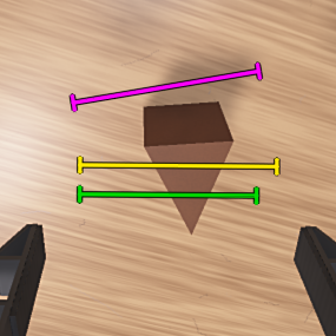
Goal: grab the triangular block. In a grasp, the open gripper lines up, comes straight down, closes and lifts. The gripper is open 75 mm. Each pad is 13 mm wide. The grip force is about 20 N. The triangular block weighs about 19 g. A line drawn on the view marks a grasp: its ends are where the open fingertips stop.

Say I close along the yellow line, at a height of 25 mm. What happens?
It's held firmly, and lifts cleanly.
